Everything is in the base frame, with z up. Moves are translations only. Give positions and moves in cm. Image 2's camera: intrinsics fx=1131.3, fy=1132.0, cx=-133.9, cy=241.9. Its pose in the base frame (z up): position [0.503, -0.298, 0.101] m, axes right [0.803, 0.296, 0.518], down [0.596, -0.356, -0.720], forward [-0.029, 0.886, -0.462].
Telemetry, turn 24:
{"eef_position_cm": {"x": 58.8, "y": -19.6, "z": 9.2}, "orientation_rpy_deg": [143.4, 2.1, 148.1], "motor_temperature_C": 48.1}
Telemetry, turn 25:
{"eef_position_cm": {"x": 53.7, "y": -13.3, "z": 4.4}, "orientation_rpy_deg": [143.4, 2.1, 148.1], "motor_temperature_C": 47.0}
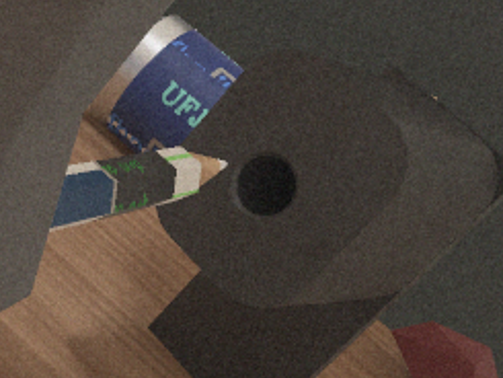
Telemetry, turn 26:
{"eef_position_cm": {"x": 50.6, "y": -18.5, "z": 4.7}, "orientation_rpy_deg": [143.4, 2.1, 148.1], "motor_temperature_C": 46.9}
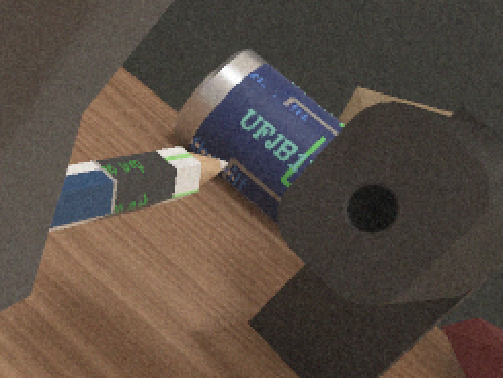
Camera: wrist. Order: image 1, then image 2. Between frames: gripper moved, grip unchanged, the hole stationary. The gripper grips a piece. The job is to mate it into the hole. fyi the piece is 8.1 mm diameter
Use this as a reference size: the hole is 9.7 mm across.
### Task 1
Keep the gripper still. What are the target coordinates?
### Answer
{"x": 50.6, "y": -18.5, "z": 4.7}
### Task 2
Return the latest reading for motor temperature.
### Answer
46.9 C
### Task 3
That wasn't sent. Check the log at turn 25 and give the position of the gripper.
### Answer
{"x": 53.7, "y": -13.3, "z": 4.4}
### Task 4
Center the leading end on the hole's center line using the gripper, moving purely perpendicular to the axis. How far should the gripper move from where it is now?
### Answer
{"x": 0.2, "y": -0.1, "z": -0.4}
